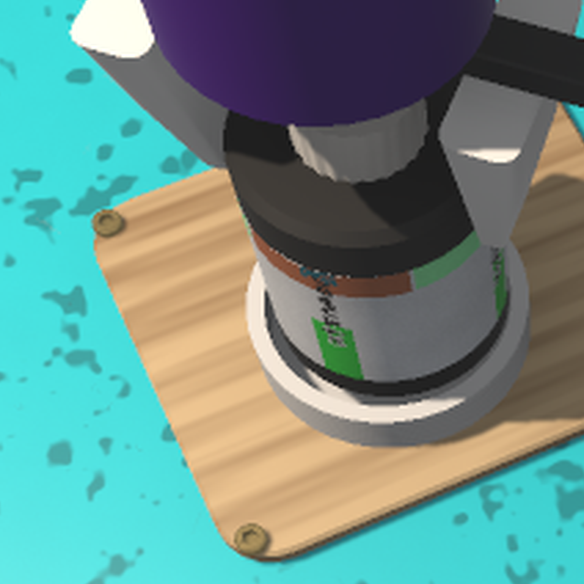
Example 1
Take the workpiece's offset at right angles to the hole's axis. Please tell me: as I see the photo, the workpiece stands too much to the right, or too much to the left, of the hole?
Too much to the right

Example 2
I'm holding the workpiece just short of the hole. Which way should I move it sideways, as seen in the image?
Left.
